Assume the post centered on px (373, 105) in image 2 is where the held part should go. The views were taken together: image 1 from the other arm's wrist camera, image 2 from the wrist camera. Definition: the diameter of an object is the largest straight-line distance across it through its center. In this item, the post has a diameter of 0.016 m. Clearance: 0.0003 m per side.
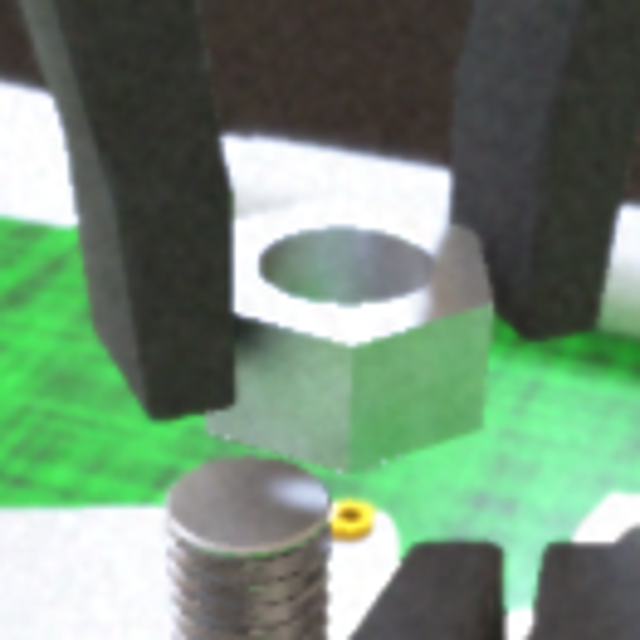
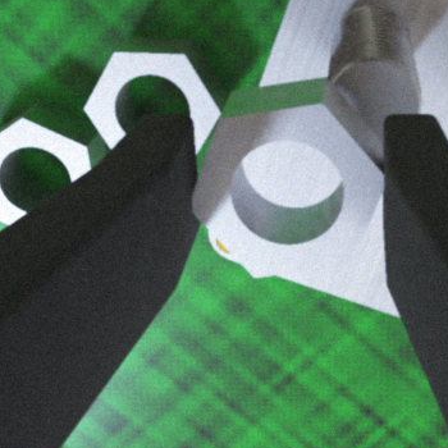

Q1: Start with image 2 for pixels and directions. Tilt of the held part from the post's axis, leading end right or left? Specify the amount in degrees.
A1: 0°

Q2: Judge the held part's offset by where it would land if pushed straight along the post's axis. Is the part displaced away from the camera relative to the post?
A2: Yes

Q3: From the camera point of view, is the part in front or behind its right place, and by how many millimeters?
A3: Behind, 8.9 mm
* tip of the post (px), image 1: (247, 499)
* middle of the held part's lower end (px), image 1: (341, 391)
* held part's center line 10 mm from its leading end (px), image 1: (344, 298)
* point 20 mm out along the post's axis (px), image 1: (245, 305)
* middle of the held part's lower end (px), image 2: (294, 160)
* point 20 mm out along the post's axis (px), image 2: (375, 149)
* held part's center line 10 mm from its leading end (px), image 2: (289, 184)
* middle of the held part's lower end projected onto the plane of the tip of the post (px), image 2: (295, 150)
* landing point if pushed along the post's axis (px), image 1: (340, 427)

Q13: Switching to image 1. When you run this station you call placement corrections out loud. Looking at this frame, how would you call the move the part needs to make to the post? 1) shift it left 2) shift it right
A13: 1

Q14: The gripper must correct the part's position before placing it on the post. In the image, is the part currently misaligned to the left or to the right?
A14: To the right
